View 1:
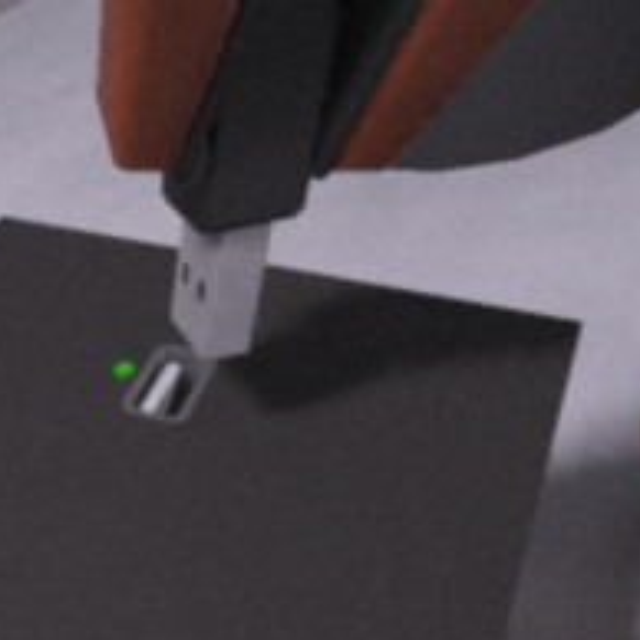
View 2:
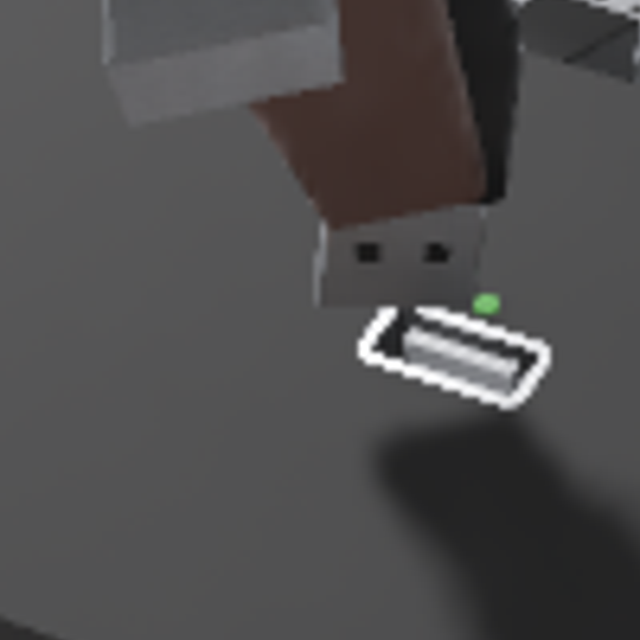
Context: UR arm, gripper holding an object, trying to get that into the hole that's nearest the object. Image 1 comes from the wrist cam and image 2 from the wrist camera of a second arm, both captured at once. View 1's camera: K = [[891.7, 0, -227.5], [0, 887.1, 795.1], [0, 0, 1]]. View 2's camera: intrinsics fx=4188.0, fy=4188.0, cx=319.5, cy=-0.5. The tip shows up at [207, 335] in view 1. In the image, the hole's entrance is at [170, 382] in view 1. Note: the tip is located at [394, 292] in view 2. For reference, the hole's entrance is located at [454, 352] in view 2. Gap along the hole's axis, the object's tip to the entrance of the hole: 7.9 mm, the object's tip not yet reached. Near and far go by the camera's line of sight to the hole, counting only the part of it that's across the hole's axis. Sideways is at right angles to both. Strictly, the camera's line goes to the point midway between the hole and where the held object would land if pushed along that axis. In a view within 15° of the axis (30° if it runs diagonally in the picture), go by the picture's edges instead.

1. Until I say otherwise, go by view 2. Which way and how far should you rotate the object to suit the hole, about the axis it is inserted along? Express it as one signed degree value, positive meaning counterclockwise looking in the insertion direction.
-31.1°
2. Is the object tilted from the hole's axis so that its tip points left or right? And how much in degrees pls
left, 10.2°
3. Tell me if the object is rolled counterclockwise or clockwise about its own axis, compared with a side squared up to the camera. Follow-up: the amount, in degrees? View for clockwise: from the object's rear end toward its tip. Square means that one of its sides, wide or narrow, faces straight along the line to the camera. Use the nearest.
counterclockwise, 7.1°
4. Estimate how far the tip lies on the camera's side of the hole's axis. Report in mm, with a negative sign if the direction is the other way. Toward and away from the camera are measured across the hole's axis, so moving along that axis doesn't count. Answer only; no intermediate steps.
1
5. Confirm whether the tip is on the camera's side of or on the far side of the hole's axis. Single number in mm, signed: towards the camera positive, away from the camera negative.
1
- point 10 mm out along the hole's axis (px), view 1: [197, 295]
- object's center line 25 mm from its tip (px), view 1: [253, 33]
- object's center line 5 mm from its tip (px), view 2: [400, 241]
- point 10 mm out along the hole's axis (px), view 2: [445, 262]
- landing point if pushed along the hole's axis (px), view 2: [403, 363]
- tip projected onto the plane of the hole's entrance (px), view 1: [185, 402]
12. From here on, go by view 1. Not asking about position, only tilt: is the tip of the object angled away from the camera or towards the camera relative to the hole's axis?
towards
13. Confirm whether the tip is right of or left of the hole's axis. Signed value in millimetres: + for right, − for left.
2
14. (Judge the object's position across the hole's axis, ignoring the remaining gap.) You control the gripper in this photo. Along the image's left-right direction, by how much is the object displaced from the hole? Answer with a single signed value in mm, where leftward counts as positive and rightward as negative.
-2 mm
